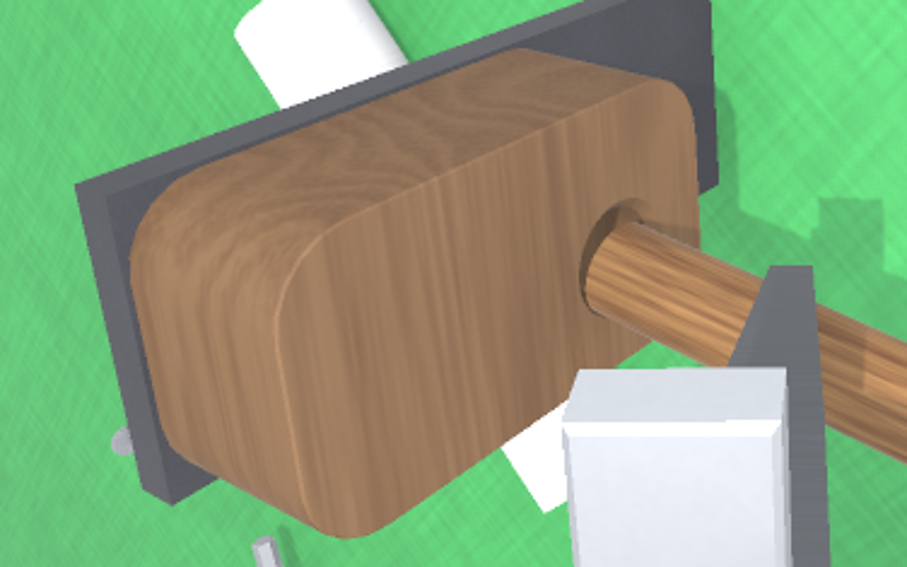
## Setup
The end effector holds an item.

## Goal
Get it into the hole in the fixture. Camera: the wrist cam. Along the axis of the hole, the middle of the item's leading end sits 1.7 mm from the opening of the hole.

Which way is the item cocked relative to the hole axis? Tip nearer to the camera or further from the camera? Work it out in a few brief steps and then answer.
If it were straight, the item would be seen about 53° from end-on
It's seen about 57° from end-on
Its tail end leans 57 - 53 = 4° further from the camera, so its tip points nearer to the camera
Answer: nearer

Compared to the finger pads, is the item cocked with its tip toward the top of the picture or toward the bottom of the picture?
up

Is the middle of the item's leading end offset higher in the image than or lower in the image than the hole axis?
lower

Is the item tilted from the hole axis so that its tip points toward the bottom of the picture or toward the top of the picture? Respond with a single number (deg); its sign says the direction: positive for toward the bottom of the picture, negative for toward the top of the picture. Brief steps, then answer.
Tip at (618, 267)
30 mm back along its center line: (785, 346)
If it were straight, that would be at (786, 322)
The difference has a component of 22.8 px toward the bottom of the picture
At about 7.51 px/mm, that's 22.8 / 7.51 = 3.0 mm
Its tail end leans asin(3.0 / 30) = 6° that way, so its tip points toward the top of the picture
Answer: -6
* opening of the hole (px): (621, 257)
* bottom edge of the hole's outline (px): (604, 306)
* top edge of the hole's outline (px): (638, 209)
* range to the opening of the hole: 20.3 cm
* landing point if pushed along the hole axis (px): (610, 265)
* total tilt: 7°
